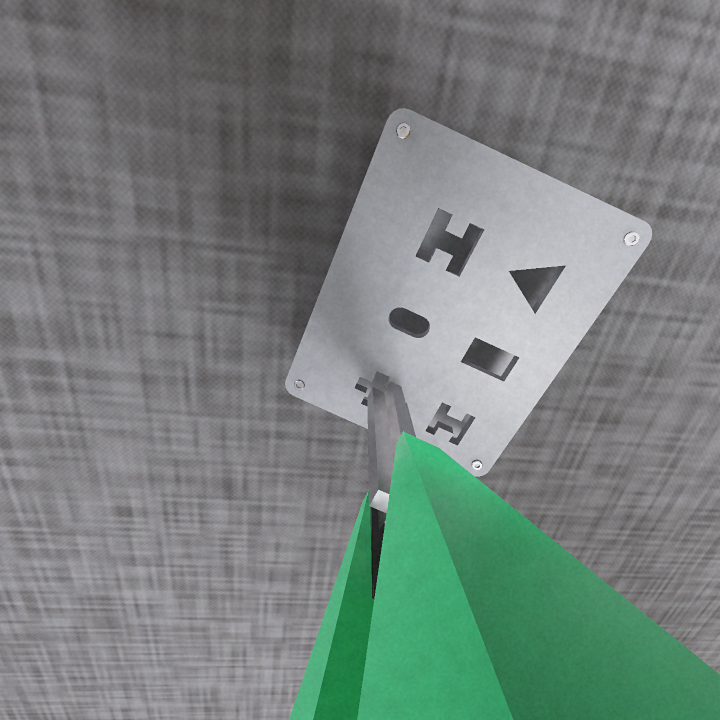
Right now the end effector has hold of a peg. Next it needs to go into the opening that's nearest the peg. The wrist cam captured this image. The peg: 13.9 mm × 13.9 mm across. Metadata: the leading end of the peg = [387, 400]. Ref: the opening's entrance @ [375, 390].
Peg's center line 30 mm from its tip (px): [393, 440]
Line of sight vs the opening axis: 25 degrees
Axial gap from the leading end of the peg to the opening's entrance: 2.1 mm
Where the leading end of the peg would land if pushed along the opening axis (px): [387, 397]
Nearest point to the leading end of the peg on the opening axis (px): [374, 393]
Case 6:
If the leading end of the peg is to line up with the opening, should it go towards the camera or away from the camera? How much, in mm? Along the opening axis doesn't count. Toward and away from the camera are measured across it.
Towards, 1.9 mm
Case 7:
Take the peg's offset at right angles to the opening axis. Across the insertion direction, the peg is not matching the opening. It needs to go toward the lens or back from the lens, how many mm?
Toward the lens, 1.9 mm.
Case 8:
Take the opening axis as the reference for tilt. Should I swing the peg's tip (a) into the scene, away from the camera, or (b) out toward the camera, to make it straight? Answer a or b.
b
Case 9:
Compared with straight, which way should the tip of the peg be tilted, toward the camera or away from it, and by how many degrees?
Toward the camera, 5°
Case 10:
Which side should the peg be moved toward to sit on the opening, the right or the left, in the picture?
left
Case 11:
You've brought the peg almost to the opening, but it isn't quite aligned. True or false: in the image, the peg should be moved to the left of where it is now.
True
